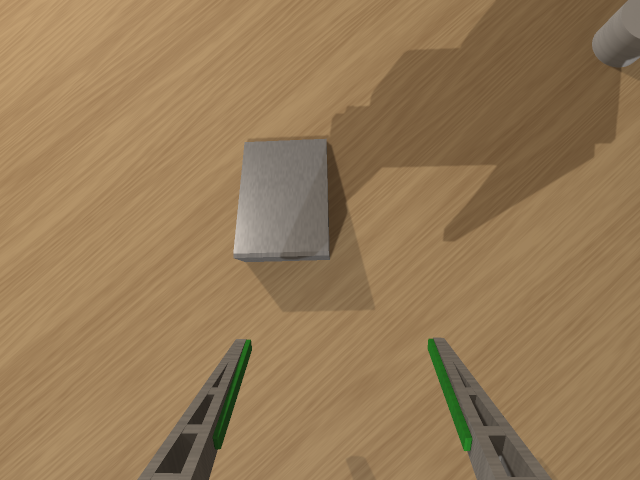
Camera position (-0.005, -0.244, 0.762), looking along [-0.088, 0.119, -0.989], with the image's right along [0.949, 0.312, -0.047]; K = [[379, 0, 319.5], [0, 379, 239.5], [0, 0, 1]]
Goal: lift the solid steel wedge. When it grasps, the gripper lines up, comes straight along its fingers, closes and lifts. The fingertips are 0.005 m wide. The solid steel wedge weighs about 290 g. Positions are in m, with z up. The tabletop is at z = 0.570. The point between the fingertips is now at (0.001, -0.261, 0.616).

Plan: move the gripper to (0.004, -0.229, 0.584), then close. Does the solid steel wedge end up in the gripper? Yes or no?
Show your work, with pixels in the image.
Open fingertips: (295, 269) and (437, 267)
Their height above the table: 0.014 m
Way in: clear.
Between the pads: nothing. They close 0.004 m to the side of it.
Answer: No

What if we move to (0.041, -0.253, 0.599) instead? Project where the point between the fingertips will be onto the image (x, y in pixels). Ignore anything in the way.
(437, 348)

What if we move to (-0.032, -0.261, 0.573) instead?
(275, 310)

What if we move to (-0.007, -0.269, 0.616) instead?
(311, 356)

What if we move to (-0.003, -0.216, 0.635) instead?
(370, 218)
